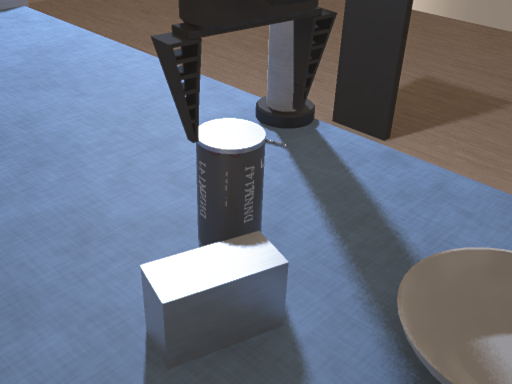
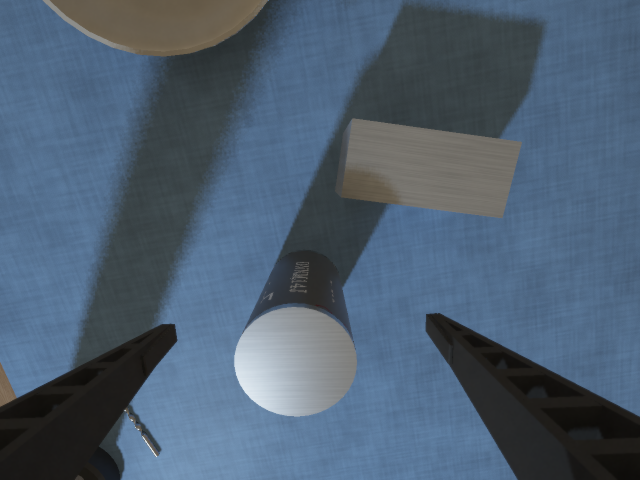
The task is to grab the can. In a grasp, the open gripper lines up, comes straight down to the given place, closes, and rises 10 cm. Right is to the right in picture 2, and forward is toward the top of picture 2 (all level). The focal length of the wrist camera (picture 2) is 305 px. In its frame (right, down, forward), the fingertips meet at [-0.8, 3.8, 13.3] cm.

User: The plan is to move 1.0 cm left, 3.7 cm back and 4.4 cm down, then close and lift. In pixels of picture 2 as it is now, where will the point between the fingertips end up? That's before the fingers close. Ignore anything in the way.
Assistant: [289, 347]

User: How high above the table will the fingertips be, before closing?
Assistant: 10.2 cm

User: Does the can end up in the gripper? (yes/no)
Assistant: yes

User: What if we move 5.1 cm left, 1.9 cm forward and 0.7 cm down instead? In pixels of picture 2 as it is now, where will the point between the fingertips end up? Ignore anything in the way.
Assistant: [186, 280]

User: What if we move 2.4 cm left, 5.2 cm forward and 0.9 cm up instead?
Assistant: [234, 211]
